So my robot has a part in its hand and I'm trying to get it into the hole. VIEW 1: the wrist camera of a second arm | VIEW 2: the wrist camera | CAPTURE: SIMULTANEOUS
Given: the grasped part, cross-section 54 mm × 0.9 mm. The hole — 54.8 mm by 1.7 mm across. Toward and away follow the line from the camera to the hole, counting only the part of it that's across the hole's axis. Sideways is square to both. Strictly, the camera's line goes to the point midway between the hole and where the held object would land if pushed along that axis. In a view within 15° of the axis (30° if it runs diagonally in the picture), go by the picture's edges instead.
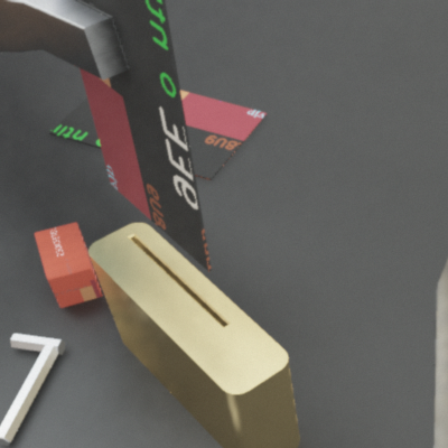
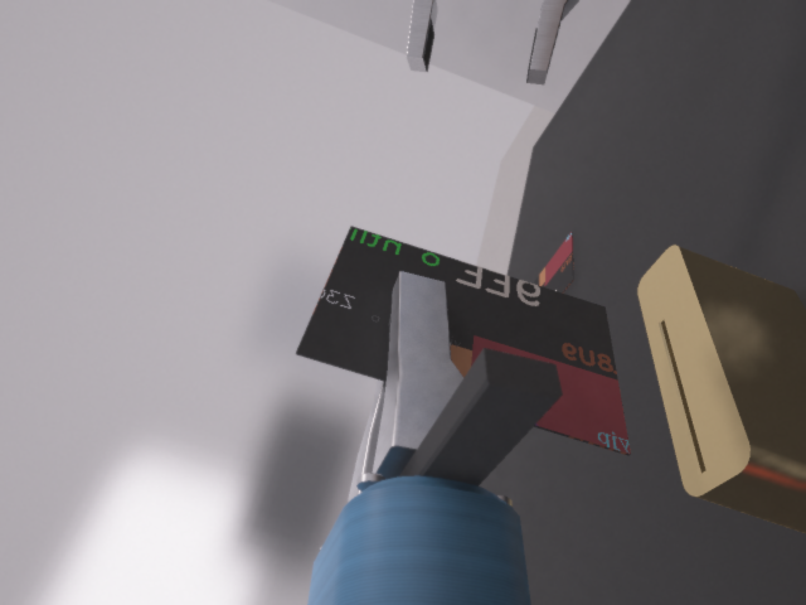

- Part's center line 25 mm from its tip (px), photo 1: [143, 158]

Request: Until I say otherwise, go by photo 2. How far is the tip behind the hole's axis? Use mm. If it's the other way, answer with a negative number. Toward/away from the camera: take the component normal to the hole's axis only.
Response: -2

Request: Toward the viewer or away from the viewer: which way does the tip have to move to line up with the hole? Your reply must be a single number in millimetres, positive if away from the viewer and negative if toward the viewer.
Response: 2
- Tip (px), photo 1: [159, 226]
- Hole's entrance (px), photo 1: [177, 278]
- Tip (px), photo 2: [616, 371]
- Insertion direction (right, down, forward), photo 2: [0.94, 0.33, 0.08]
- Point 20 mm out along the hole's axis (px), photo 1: [164, 232]
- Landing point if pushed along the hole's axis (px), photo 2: [680, 394]

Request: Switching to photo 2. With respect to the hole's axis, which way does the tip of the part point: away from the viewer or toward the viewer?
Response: Toward

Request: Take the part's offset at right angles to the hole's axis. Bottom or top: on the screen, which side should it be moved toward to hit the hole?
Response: top

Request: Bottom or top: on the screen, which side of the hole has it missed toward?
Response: bottom
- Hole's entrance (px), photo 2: [678, 386]
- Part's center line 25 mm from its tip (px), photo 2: [533, 346]
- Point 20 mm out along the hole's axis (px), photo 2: [616, 364]
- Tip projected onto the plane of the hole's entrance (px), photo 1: [172, 273]
